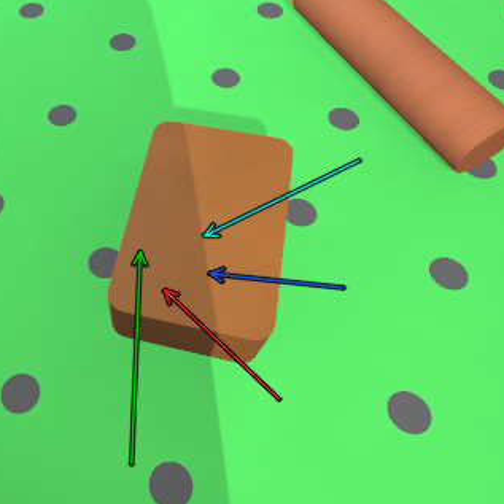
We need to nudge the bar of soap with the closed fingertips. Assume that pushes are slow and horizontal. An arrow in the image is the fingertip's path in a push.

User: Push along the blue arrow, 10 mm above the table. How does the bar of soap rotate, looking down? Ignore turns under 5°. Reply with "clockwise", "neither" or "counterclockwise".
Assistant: clockwise
